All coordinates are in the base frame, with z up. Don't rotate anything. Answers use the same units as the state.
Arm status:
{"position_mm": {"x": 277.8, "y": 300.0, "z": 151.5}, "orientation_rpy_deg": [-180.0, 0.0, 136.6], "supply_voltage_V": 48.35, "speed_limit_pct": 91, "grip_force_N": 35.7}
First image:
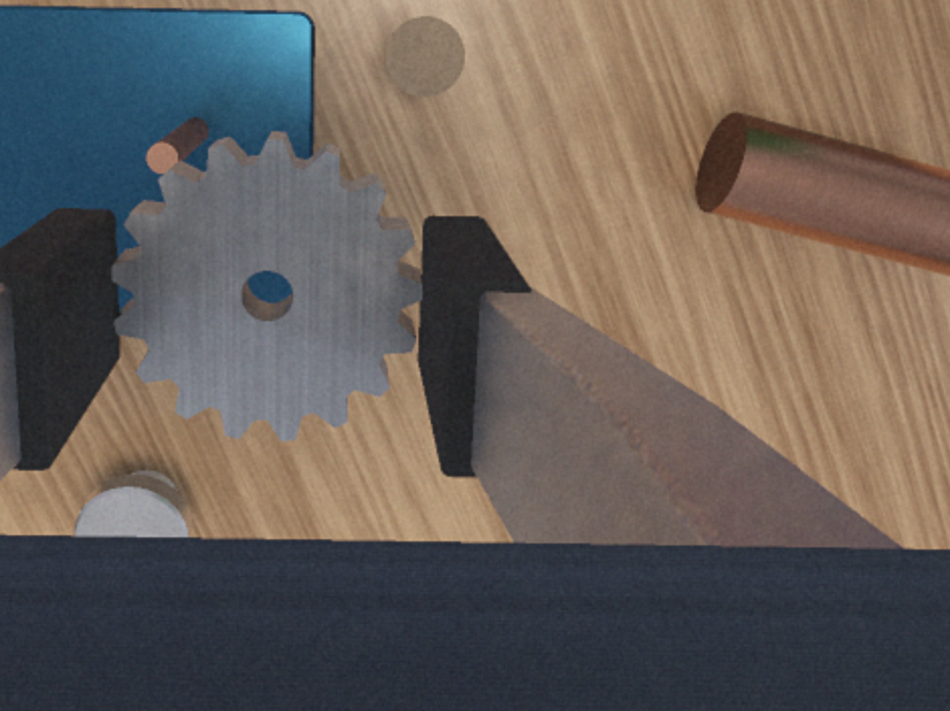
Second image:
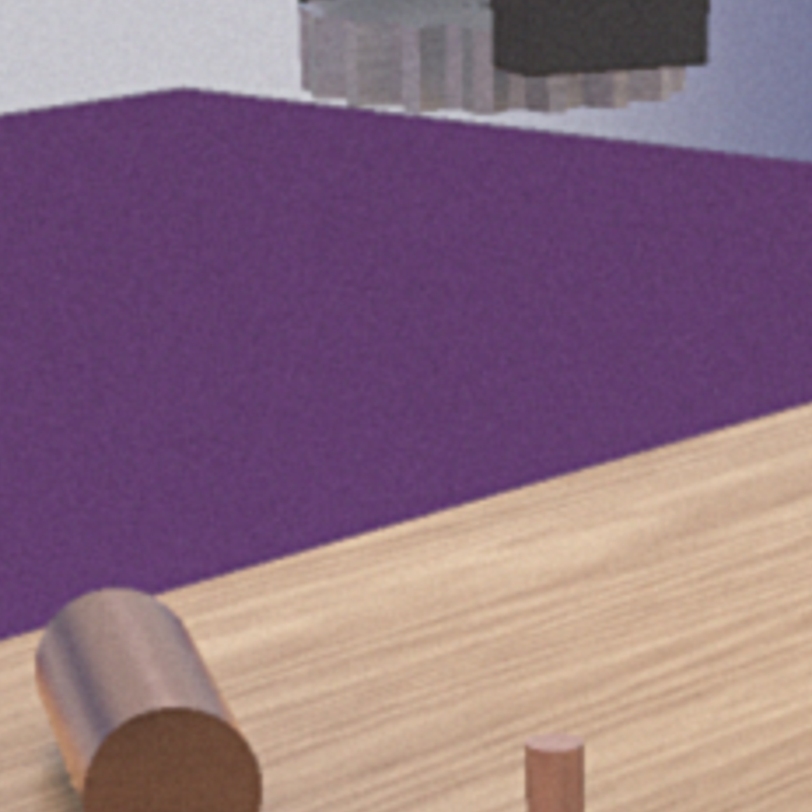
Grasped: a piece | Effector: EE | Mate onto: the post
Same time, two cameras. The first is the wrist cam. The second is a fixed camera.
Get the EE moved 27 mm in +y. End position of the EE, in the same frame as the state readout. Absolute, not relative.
{"x": 277.8, "y": 327.0, "z": 151.5}
